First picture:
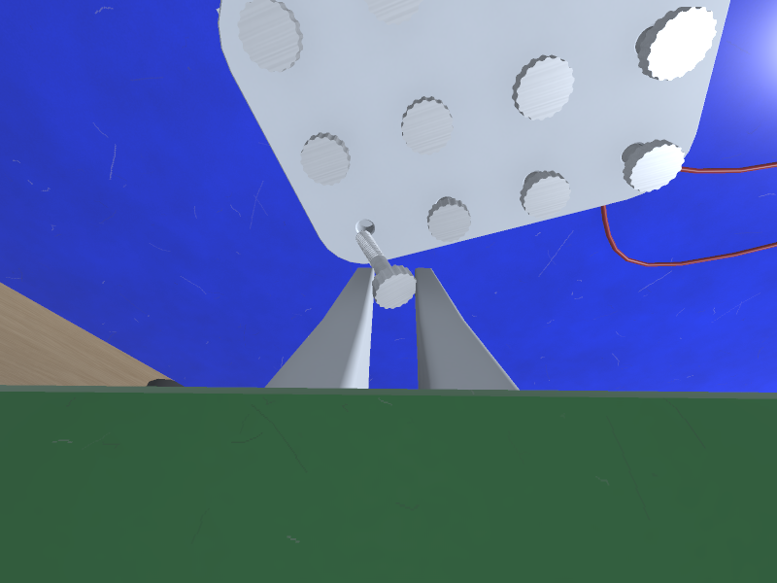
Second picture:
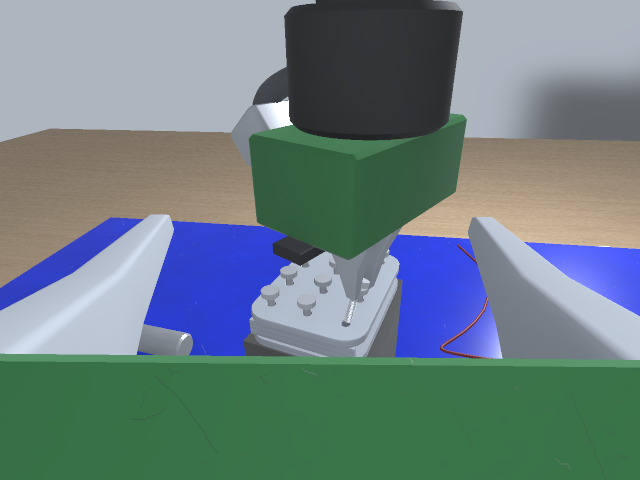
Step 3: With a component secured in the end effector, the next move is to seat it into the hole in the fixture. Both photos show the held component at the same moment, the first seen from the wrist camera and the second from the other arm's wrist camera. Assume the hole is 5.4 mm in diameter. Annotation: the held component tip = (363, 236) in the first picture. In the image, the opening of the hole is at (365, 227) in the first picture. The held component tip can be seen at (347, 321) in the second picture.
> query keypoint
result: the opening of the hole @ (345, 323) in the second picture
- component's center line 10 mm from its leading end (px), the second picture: (351, 306)
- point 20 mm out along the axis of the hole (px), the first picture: (359, 265)
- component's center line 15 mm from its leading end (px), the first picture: (379, 264)
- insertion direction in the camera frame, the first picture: [0.01, -0.65, 0.76]
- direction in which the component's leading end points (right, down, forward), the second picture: [-0.27, 0.95, 0.18]

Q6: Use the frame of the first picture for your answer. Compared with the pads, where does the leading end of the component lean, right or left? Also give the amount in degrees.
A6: 23° left
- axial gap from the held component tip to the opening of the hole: 2.7 mm
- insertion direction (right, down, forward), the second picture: [0.02, 0.89, 0.46]
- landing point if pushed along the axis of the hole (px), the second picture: (347, 325)

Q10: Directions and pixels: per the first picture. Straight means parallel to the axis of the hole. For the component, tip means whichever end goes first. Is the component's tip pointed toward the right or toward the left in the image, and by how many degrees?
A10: Toward the left, 23°

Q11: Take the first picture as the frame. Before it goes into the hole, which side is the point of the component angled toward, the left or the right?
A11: It's angled toward the left.
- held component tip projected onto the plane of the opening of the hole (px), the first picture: (363, 232)
